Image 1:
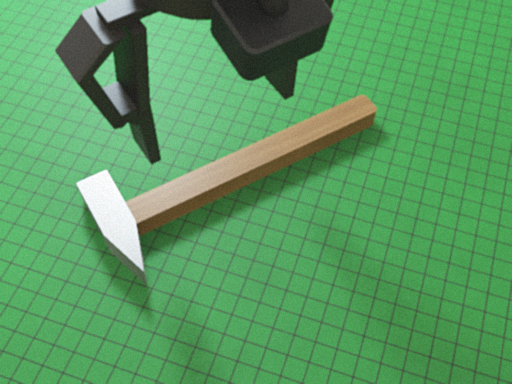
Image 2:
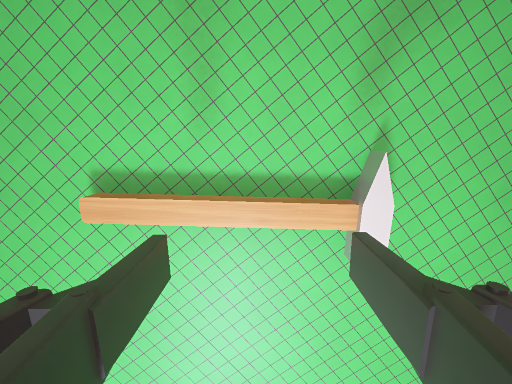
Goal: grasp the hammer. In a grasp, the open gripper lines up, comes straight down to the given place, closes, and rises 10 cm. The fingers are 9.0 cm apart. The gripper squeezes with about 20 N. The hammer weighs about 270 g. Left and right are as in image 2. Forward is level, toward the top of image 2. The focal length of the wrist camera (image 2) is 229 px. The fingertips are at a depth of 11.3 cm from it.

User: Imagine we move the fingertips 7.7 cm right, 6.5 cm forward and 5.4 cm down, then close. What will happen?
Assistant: The fingers miss it, and close on air.
